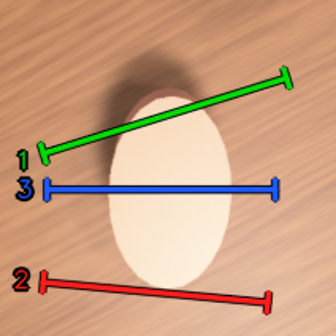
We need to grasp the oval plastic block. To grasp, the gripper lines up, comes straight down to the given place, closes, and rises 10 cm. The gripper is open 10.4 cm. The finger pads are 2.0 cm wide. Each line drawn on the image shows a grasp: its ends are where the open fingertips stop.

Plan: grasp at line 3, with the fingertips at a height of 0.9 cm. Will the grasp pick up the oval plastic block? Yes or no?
Yes
